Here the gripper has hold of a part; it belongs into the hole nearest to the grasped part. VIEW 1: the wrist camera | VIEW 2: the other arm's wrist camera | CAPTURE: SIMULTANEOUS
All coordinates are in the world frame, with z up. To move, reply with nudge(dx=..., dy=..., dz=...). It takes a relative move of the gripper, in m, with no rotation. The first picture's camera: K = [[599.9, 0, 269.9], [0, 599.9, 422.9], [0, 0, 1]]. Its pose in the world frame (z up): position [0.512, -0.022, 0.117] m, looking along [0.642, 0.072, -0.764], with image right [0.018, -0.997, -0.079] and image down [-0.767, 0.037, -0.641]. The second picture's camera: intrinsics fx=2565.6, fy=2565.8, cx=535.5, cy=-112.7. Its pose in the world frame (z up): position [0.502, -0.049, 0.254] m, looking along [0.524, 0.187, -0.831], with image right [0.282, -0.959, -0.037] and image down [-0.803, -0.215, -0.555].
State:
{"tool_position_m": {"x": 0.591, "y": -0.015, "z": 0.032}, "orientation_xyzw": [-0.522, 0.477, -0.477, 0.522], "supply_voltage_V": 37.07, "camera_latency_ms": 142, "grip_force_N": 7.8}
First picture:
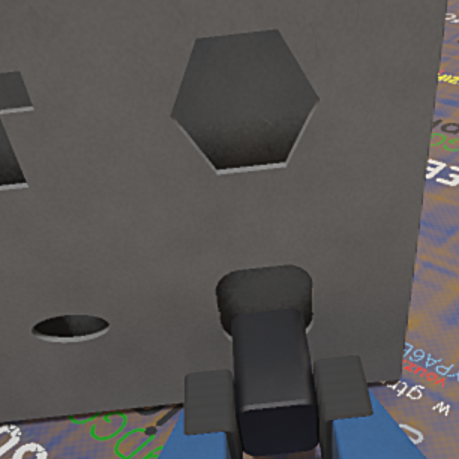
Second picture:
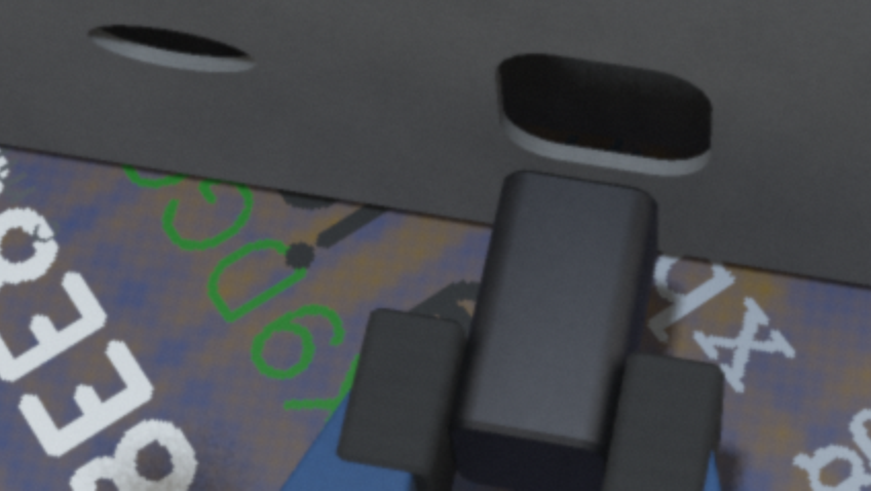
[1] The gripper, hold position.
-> nudge(dx=0.000, dy=0.000, dz=0.000)
